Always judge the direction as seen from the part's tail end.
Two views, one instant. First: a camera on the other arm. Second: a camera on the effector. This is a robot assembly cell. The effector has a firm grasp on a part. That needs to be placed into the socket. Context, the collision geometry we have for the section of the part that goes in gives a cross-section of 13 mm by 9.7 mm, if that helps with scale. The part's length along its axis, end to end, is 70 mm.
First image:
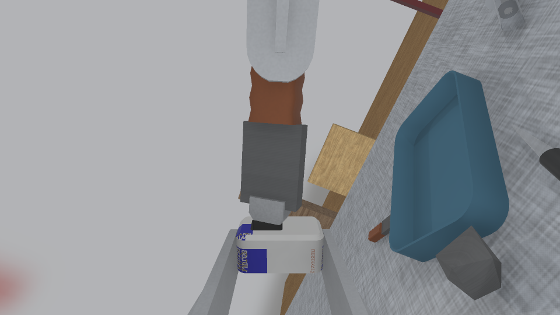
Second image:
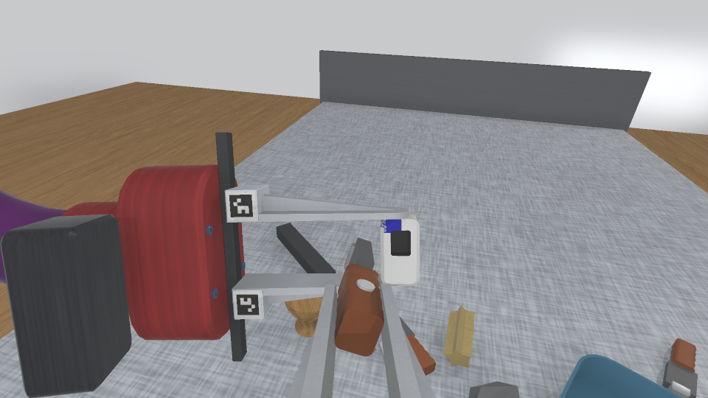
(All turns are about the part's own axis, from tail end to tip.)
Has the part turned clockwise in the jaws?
yes
